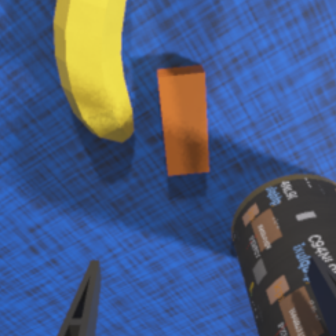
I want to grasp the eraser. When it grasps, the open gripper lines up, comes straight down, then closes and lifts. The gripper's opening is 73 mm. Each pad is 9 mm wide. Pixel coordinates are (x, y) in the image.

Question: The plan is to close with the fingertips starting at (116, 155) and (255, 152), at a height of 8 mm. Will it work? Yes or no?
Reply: Yes
